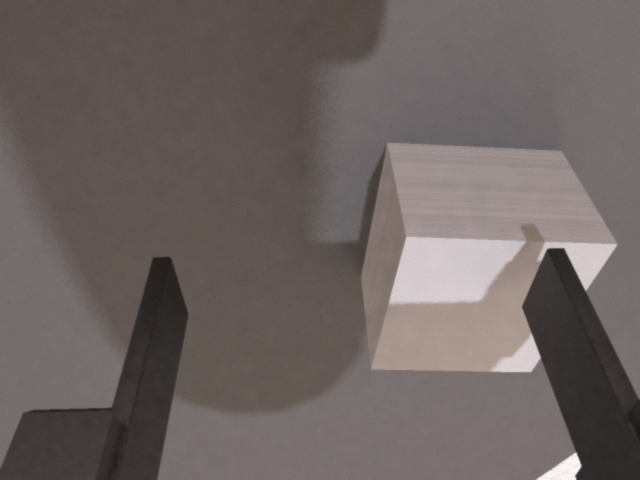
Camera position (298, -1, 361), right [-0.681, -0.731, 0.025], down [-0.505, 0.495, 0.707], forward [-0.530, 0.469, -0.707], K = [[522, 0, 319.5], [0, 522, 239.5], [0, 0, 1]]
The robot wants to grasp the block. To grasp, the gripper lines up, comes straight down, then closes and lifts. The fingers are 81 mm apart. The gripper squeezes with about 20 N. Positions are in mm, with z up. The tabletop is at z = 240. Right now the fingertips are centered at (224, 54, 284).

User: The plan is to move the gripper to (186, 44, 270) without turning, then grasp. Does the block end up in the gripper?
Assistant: Yes
